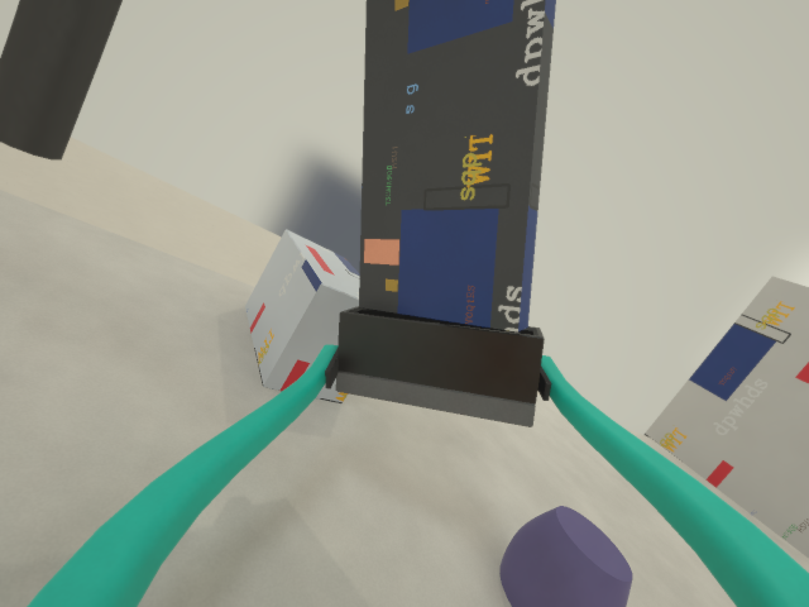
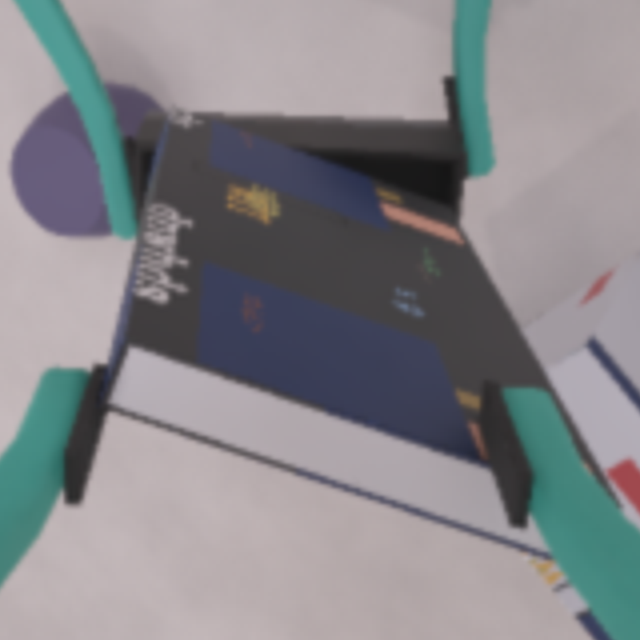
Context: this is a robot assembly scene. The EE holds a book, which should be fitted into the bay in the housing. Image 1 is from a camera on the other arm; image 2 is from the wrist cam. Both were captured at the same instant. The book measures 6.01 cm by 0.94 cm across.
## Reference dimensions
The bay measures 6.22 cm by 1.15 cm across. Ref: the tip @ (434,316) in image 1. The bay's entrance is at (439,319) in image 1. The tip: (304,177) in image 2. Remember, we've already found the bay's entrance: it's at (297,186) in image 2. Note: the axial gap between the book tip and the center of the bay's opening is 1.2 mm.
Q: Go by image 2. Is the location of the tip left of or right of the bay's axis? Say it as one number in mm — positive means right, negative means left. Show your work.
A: Tip at (304,177), bay at (297,186)
Gap along the axis ≈ 1.2 mm
Pushed straight in, it lands at (304,175)
Its miss has a component of 7.7 px right
Scale that way ≈ 4.93 px/mm
Offset = 7.7 / 4.93 = 1.6 mm
Final answer: 1.6
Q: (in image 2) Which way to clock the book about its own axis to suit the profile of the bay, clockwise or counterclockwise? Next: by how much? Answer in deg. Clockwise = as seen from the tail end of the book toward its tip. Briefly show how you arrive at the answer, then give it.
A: Across its tip, its midline runs from (164,126) to (440,227)
Matched to the bay, that would run from (156,173) to (453,181)
So it's rolled about 19° clockwise
Final answer: counterclockwise, 19 deg
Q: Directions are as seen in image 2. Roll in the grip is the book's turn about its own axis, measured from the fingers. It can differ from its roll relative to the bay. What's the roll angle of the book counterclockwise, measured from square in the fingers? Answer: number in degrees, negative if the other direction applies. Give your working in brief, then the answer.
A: Across its tip, its midline runs from (164,126) to (440,227)
Square in the fingers, that would run from (156,173) to (453,181)
So it's rolled about 19° clockwise
Final answer: -19
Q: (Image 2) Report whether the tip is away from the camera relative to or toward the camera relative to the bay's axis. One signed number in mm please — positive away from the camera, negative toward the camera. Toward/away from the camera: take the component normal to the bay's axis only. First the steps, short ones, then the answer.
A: Image 2: tip at (304,177), bay at (297,186)
Image 1: tip at (434,316), bay at (439,319)
Let g be the gap along the axis, d the offset away from image 2's camera, and s the offset to the right in image 2
s ≈ 1.6 mm
In image 2 it looks -1.8 mm out along the axis: 0.28 g + 0.96 d - 0.01 s = -1.8
In image 1 it looks 0.8 mm out along the axis: 0.98 g + 0.18 d + 0.01 s = 0.8
Solving: g = 1.2 mm, d = -2.2 mm
Final answer: -2.2
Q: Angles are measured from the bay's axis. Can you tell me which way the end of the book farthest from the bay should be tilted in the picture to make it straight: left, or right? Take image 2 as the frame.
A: Left
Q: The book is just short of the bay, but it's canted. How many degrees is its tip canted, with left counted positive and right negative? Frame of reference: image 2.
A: +2°
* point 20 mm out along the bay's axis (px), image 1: (444,261)
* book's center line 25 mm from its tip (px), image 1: (438,242)
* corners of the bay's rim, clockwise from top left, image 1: (349,311), (361,307), (533,328), (535,334)
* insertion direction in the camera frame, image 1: [-0.07, 0.99, 0.14]
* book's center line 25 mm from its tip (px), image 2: (312,214)
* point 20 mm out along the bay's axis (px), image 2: (299,216)
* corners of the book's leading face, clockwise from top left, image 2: (172,104), (450,207), (431,247), (157,147)
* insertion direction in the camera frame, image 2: [0.06, -0.35, 0.93]
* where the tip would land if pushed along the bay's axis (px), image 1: (434,320)
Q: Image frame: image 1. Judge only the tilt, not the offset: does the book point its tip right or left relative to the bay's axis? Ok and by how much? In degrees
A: right, 2 deg
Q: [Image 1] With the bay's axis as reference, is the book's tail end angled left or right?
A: left
